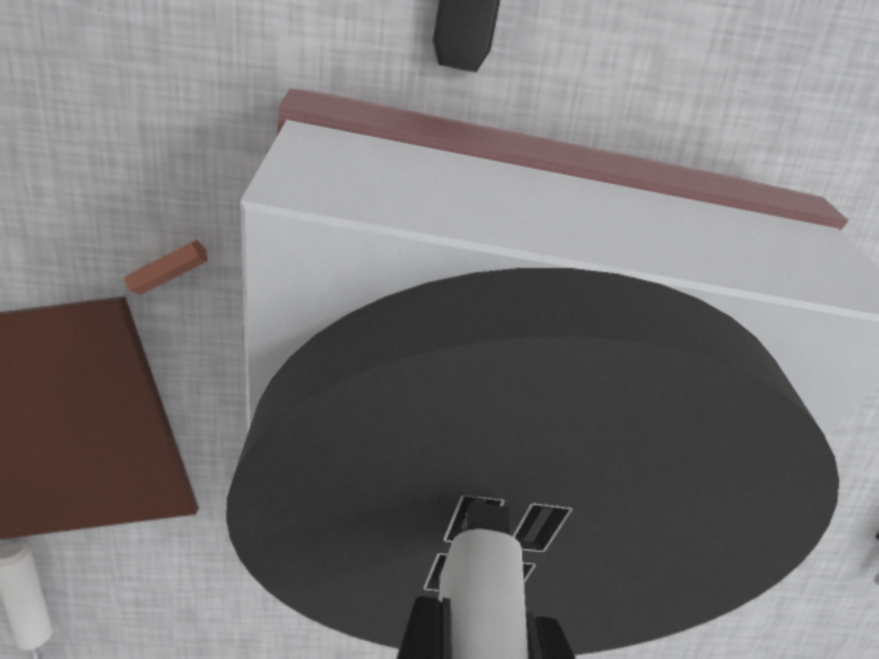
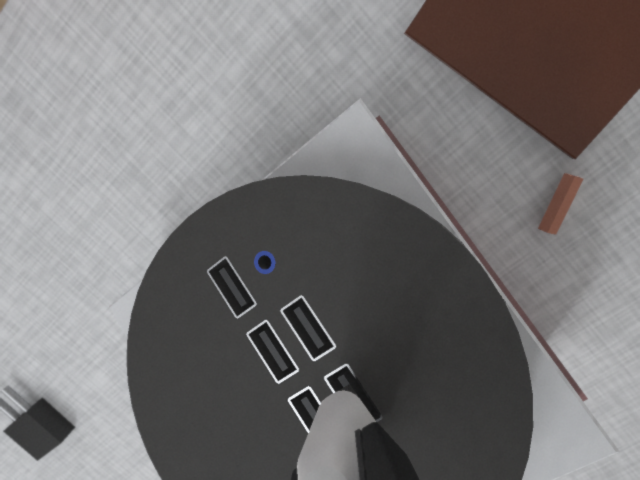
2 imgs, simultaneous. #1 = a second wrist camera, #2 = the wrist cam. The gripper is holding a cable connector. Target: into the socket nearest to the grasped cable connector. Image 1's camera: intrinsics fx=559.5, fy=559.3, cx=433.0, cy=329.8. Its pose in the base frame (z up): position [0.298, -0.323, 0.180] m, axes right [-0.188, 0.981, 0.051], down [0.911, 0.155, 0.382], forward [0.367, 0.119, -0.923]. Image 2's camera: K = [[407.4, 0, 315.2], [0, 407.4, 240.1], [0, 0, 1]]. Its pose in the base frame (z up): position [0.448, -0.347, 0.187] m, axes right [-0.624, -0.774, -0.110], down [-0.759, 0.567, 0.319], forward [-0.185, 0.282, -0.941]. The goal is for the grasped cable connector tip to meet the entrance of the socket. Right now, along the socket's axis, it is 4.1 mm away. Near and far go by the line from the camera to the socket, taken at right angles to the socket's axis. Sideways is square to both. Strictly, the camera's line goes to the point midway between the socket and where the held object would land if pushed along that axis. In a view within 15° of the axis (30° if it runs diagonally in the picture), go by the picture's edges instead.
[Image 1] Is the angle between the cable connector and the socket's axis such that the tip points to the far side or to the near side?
far side
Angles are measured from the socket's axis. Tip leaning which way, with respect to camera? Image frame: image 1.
Away from the camera.
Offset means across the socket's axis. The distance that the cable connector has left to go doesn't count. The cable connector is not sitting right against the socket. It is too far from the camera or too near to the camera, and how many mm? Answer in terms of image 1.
Too near to the camera, by 3.7 mm.
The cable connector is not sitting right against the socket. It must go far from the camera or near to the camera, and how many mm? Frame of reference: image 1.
Far from the camera, by 3.7 mm.
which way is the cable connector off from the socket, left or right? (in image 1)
right
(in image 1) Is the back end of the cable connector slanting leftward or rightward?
It slants leftward.
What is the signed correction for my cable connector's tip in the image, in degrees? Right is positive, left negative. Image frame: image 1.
-3°
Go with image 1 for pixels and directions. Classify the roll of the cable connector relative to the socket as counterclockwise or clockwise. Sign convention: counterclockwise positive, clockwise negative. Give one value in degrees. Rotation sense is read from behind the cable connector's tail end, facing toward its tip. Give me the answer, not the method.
1
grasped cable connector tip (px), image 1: (479, 529)
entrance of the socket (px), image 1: (472, 521)
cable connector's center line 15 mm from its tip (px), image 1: (479, 597)
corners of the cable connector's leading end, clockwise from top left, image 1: (470, 499), (508, 506), (487, 556), (452, 549)
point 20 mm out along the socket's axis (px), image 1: (477, 614)
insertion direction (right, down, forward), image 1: [0.01, -0.65, 0.76]
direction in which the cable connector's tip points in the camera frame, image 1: [0.07, -0.58, 0.81]
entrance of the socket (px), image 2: (352, 397)
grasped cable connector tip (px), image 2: (356, 415)
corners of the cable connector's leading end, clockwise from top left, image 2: (328, 396), (349, 383), (385, 433), (363, 446)
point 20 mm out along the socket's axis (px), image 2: (336, 429)
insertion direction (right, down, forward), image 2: [0.30, -0.06, 0.95]
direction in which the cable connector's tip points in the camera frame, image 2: [0.20, -0.08, 0.98]
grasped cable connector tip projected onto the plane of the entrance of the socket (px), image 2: (359, 408)
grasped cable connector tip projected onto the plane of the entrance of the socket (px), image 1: (478, 511)
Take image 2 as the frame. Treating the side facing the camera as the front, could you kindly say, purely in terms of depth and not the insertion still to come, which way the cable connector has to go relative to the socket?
Toward the front
